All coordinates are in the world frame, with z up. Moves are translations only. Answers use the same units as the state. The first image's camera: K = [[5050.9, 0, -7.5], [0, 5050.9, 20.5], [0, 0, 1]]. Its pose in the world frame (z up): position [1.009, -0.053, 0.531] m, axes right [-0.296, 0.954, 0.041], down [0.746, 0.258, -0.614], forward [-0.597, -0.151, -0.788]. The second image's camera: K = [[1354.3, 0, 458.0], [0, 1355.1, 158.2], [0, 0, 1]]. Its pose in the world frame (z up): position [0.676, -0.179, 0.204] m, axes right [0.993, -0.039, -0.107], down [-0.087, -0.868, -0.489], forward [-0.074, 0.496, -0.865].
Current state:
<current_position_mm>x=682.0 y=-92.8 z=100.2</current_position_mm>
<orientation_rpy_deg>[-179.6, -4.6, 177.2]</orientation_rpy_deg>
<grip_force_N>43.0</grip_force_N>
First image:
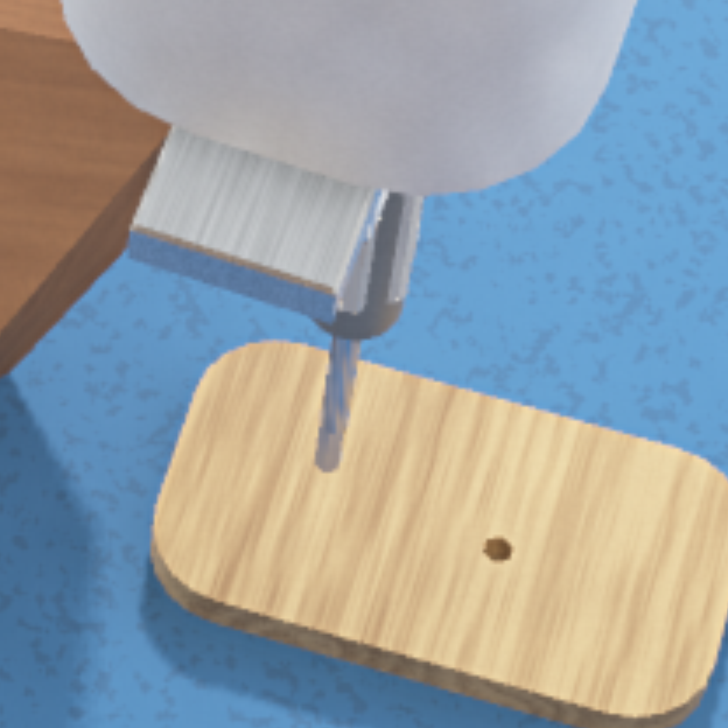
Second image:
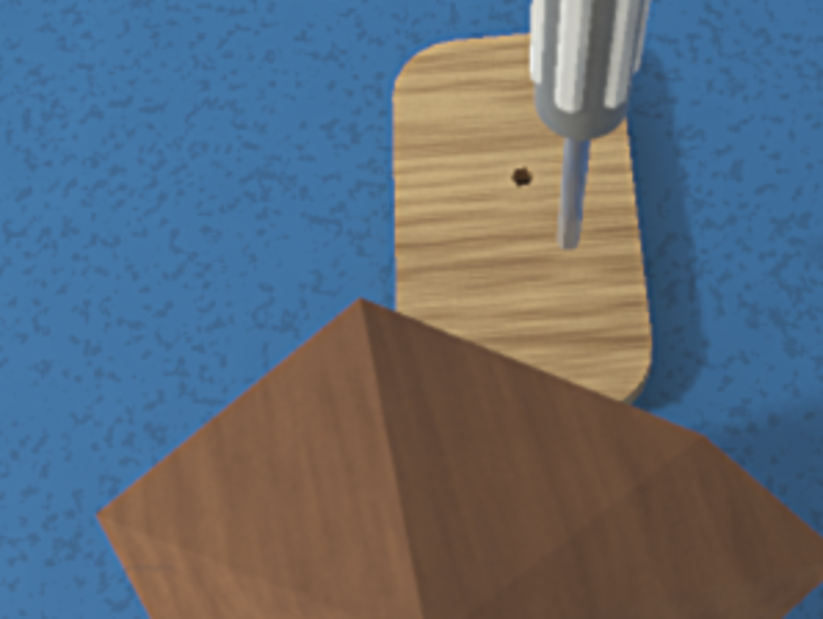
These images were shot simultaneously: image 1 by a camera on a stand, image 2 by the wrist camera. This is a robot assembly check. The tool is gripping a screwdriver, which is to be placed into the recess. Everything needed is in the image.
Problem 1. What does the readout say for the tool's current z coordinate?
100.2 mm

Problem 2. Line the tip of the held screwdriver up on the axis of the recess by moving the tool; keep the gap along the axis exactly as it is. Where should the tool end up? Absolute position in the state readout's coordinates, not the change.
x=675.4 y=-71.0 z=100.2

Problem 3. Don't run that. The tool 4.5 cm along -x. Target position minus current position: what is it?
x=-45.0 y=0.0 z=0.0

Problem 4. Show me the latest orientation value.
[-179.6, -4.6, 177.2]
